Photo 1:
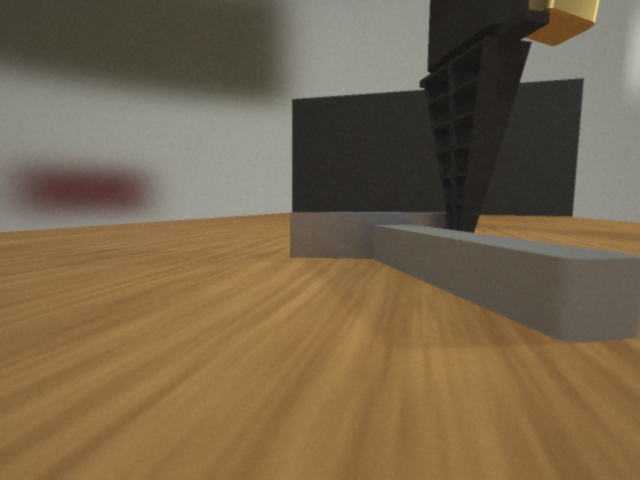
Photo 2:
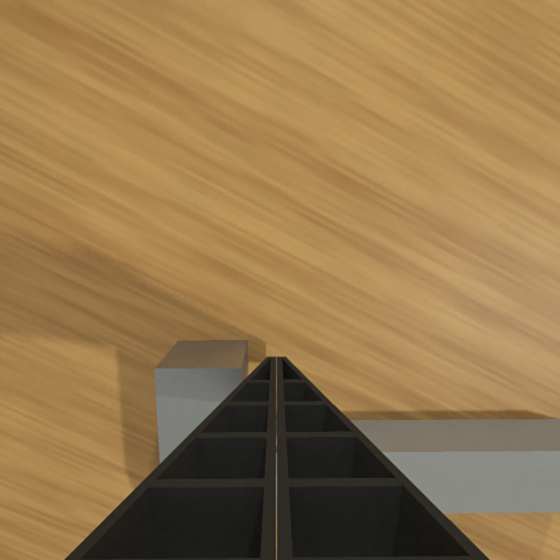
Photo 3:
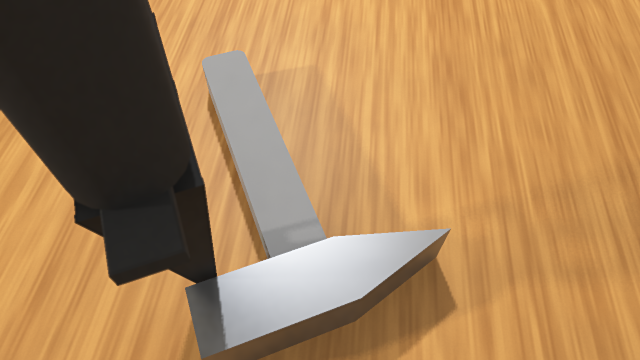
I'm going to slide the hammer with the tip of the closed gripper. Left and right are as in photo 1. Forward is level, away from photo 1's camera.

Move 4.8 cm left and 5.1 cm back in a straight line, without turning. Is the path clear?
No
